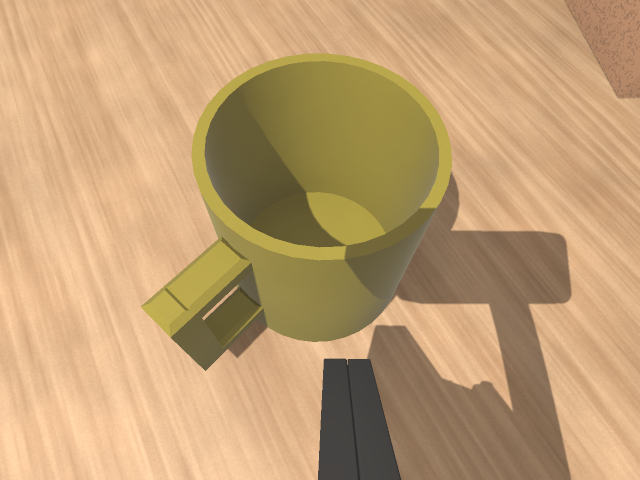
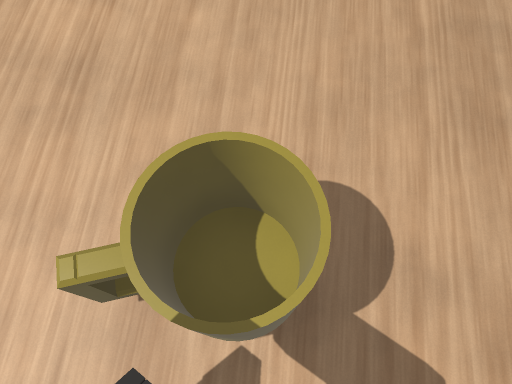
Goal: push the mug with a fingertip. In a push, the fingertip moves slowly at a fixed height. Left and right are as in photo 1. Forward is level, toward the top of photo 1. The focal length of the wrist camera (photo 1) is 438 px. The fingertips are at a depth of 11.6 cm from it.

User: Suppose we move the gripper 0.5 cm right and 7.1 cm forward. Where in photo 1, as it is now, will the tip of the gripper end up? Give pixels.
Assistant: [353, 174]

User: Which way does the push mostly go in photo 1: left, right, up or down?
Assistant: up

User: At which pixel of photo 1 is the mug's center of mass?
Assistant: [307, 232]

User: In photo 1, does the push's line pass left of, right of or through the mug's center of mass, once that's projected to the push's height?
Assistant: Right of it

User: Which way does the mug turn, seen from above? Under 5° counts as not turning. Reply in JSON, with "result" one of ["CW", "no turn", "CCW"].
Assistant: {"result": "CCW"}
